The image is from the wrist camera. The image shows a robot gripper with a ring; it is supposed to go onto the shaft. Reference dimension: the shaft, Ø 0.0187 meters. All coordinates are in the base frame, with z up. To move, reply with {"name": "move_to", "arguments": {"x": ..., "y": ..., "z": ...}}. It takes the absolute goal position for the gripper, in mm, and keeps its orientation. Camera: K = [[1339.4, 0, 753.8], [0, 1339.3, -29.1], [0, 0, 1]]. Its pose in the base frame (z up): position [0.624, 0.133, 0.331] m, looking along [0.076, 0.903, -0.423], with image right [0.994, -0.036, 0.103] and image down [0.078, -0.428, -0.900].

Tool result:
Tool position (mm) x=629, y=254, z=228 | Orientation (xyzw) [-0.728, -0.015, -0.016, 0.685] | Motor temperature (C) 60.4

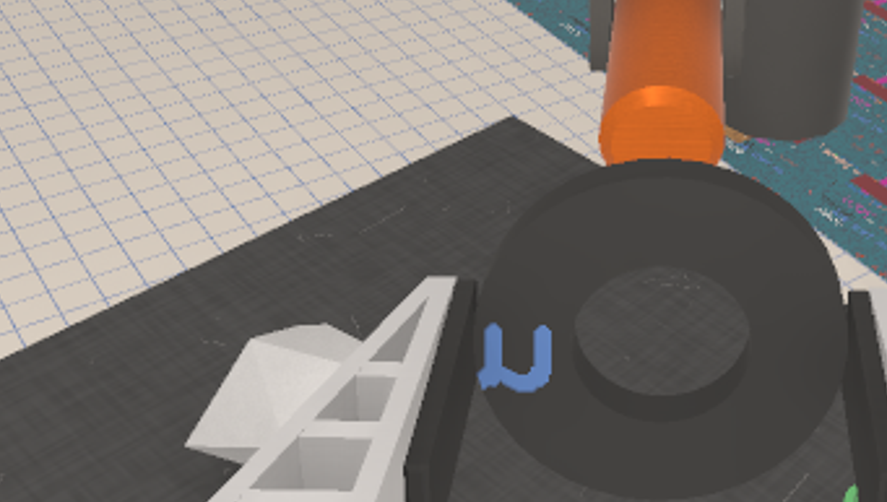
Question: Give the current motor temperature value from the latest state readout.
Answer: 60.4 C

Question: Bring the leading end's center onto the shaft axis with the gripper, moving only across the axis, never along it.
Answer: {"name": "move_to", "arguments": {"x": 628, "y": 254, "z": 223}}

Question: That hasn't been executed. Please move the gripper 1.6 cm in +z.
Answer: {"name": "move_to", "arguments": {"x": 629, "y": 254, "z": 244}}
